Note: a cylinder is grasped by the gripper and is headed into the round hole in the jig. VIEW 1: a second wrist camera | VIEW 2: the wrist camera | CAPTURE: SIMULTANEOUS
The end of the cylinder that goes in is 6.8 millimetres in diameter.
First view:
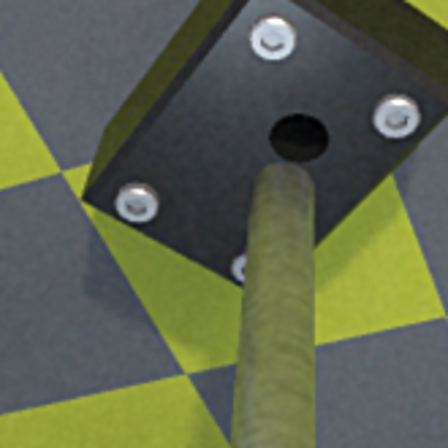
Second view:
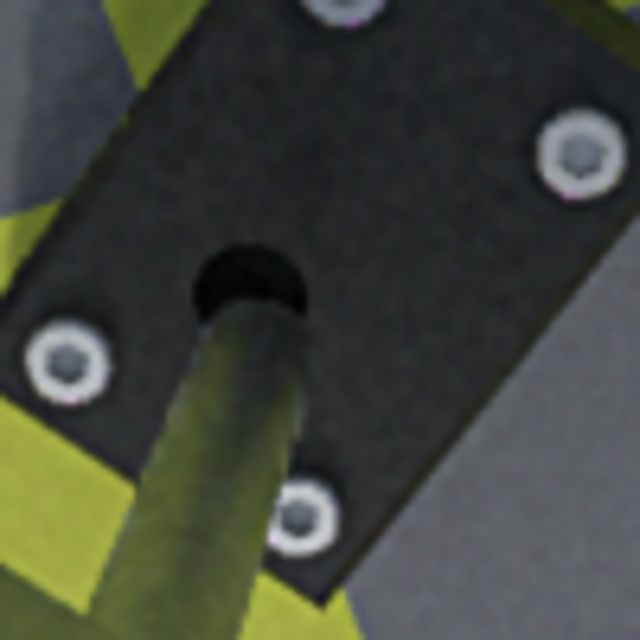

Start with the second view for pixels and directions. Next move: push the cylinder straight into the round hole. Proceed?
No. Swing the cylinder's tail end 2° toward the viewer, pivoting on its leading end. Shift the cylinder 1.4 mm to the left. Then push it straight in.
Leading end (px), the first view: [282, 188]
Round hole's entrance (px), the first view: [299, 138]
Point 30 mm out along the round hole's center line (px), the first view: [287, 322]
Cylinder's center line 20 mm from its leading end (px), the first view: [277, 315]
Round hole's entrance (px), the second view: [250, 298]
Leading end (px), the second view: [258, 355]
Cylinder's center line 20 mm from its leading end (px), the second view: [205, 506]
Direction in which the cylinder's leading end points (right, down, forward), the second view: [0.04, -0.37, 0.93]
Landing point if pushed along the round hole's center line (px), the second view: [274, 300]
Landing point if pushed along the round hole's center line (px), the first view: [286, 137]
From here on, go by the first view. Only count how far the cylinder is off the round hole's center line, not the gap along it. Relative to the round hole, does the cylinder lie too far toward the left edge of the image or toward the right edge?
It lies too far toward the left edge.
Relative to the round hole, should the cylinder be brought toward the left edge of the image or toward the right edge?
It should be brought toward the right edge.
